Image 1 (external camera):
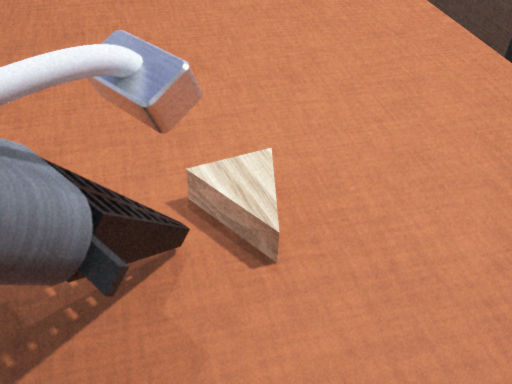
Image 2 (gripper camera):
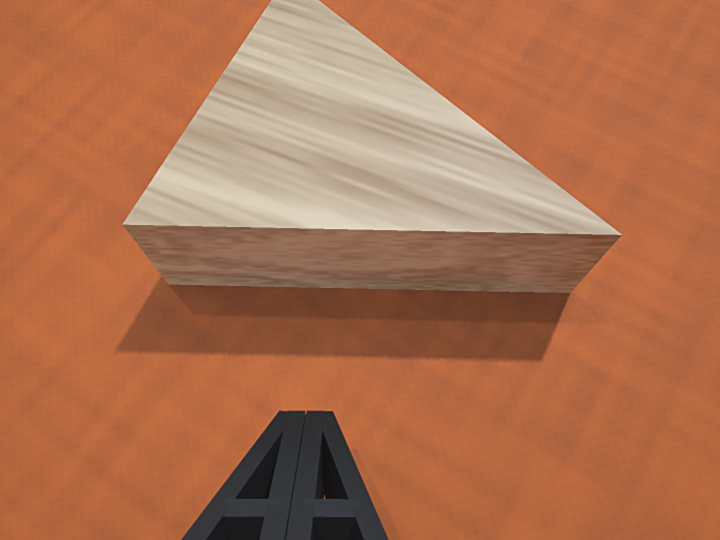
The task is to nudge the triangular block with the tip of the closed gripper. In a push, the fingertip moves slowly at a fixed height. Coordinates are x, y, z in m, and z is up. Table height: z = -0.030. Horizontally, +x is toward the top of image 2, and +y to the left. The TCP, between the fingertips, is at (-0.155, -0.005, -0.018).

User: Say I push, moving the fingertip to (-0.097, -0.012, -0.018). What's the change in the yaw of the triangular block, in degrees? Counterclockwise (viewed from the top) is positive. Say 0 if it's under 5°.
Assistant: 0

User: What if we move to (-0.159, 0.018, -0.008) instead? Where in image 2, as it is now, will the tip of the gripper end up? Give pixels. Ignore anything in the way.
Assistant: (170, 451)
